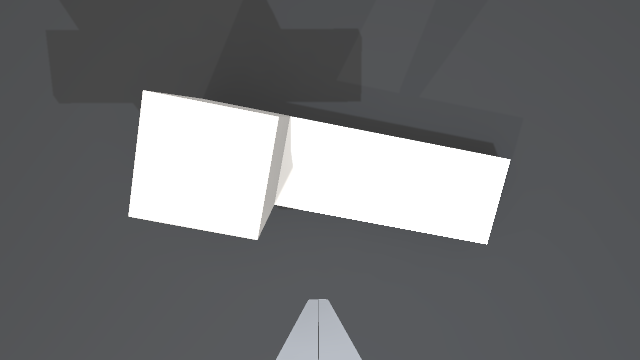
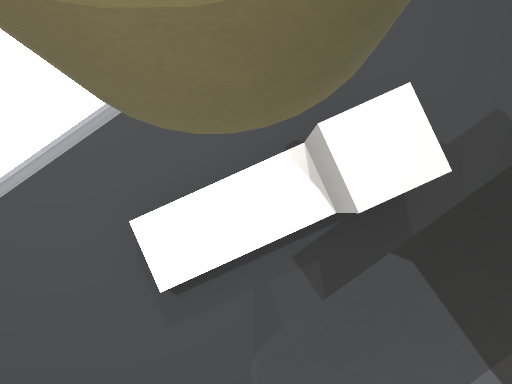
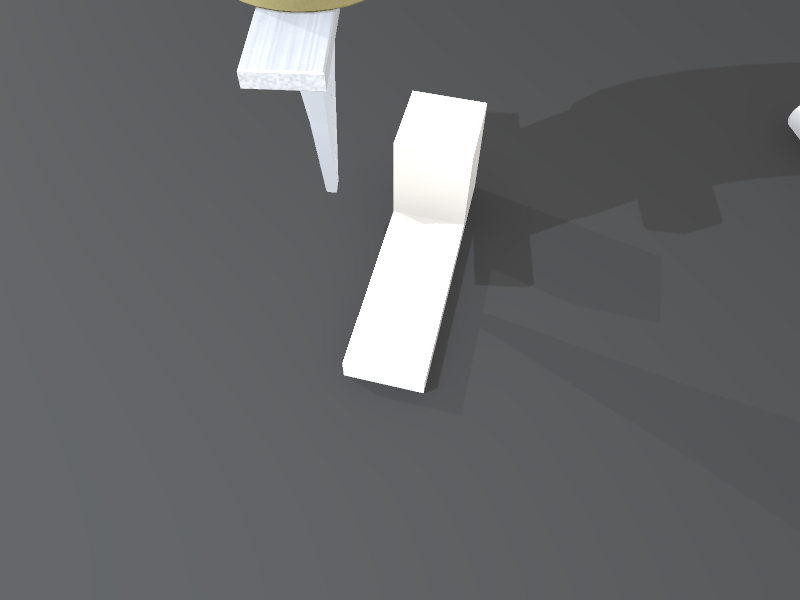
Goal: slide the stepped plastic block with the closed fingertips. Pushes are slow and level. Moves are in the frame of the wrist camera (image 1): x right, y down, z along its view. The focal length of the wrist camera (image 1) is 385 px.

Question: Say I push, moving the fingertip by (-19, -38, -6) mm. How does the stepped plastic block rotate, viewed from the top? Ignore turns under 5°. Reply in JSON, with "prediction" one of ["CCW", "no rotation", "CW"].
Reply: {"prediction": "CW"}

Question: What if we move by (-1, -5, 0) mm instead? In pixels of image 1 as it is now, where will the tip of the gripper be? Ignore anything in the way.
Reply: (313, 288)
